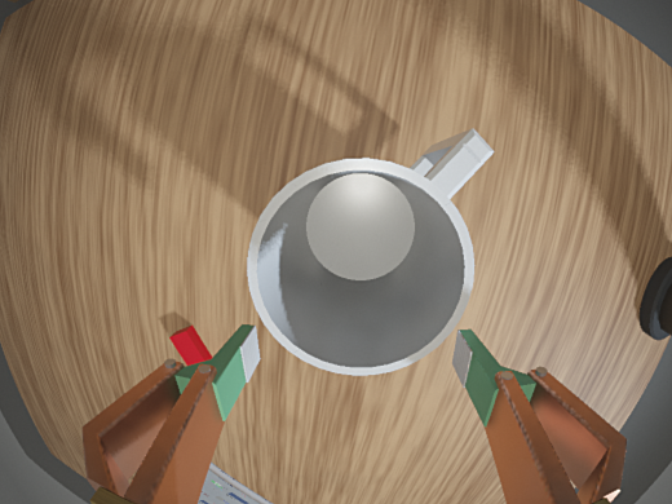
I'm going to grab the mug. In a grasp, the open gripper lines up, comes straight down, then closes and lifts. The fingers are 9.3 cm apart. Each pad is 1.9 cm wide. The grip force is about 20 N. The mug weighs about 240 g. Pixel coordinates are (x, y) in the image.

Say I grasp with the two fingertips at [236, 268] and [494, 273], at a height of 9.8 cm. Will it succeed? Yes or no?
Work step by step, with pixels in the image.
Way in: clear.
The fingers overlap it by 0.5 cm from their tips.
Width at the pads: 7.5 cm
Once gripped, the pads press on it head-on.
Weight: about 240 g
Center of mass: [369, 233], 0.7 cm horizontally from the middle of where it's gripped
The pads can hold that.
Answer: Yes
